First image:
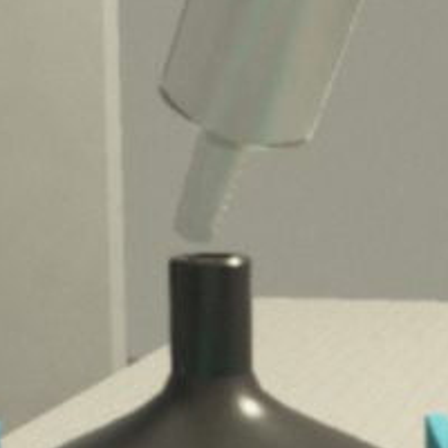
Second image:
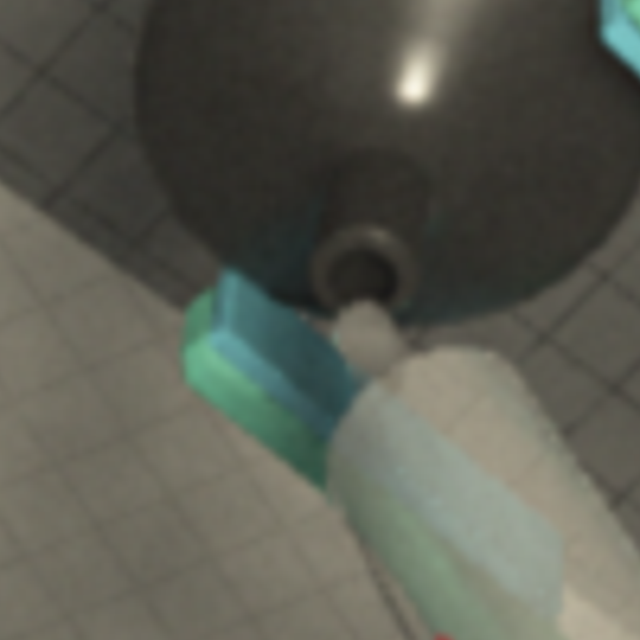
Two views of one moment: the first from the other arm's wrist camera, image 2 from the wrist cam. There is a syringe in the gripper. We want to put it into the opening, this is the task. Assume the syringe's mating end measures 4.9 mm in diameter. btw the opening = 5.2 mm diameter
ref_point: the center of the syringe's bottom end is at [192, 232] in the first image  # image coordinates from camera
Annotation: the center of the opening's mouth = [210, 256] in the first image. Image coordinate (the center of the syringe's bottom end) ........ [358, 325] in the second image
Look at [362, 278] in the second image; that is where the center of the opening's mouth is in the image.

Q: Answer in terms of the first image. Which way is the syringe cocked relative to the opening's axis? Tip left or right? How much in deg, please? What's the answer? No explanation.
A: left, 18°
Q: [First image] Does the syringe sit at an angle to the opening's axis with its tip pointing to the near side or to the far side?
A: far side
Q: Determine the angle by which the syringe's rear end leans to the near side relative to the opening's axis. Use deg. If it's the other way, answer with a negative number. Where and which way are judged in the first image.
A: 21
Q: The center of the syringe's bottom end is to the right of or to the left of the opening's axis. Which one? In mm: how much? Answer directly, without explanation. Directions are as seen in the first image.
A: left, 2 mm
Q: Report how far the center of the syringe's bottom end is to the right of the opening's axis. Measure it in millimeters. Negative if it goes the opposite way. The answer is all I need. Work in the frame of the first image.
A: -2
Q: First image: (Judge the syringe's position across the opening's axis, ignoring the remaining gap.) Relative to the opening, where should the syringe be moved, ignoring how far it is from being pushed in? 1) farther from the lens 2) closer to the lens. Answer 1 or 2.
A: 1
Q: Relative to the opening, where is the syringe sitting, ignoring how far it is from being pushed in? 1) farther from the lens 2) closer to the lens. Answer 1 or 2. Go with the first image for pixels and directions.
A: 2
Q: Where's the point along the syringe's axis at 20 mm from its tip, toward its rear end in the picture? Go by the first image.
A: [259, 38]
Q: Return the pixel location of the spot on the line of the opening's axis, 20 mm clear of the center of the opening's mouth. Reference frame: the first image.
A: [206, 42]
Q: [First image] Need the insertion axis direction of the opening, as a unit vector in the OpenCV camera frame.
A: [0.01, 0.98, 0.19]
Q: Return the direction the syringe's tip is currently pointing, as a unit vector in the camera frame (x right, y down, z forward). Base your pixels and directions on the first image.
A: [-0.31, 0.81, 0.50]
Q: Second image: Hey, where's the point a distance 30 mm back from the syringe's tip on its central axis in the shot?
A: [533, 616]
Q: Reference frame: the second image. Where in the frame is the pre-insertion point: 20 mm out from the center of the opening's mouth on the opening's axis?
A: [327, 465]
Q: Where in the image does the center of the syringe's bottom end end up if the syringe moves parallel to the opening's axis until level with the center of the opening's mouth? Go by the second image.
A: [362, 305]
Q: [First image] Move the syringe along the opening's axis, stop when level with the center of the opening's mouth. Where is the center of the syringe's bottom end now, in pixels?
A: [193, 258]
